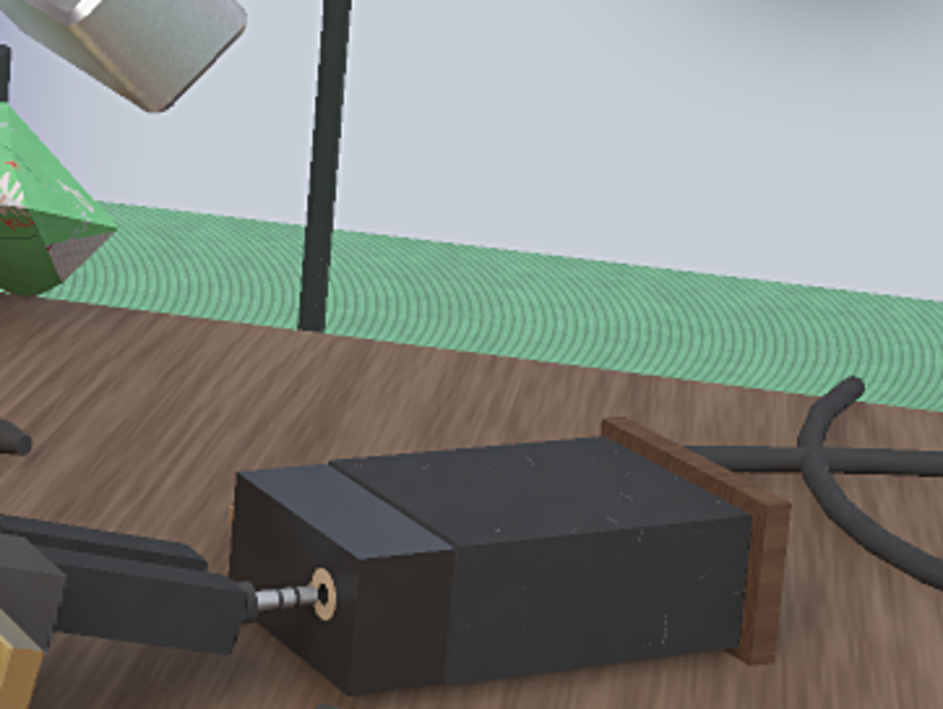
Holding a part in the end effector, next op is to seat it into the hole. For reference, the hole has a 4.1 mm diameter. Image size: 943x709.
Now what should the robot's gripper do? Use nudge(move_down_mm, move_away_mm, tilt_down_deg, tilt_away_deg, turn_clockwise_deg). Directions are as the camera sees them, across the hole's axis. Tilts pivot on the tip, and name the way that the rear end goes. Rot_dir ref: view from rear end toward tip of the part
nudge(0.1, -0.3, 0, 0, 0)
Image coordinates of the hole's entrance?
x=323, y=594
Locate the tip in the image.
x=316, y=594
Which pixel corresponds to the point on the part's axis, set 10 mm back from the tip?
x=268, y=600
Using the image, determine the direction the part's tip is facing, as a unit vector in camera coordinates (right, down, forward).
[0.89, 0.00, 0.45]
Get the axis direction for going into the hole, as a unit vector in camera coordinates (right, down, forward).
[0.89, 0.00, 0.45]
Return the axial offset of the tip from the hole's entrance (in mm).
1 mm
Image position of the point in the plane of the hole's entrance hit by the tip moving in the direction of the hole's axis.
x=322, y=593
